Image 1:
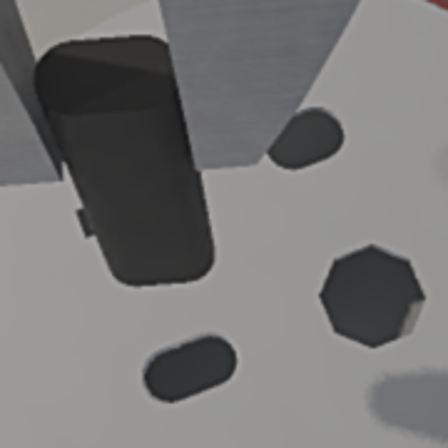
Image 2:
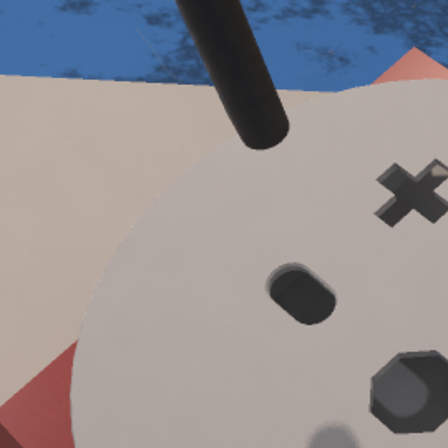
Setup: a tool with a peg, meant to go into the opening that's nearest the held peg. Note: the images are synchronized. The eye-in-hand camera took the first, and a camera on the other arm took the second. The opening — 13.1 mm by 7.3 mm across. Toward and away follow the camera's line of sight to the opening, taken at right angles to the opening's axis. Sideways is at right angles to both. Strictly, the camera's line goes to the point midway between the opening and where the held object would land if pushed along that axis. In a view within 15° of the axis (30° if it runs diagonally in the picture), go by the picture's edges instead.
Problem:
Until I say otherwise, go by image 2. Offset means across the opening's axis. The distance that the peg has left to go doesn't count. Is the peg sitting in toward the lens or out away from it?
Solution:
out
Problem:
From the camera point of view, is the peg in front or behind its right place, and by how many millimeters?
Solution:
Behind, 1.3 mm
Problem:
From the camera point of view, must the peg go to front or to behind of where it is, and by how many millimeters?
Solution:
To front, 1.3 mm
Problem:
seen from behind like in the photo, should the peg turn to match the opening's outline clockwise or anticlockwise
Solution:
anticlockwise
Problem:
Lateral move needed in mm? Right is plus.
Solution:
-5.0 mm
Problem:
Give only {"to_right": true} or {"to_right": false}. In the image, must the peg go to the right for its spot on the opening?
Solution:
{"to_right": false}
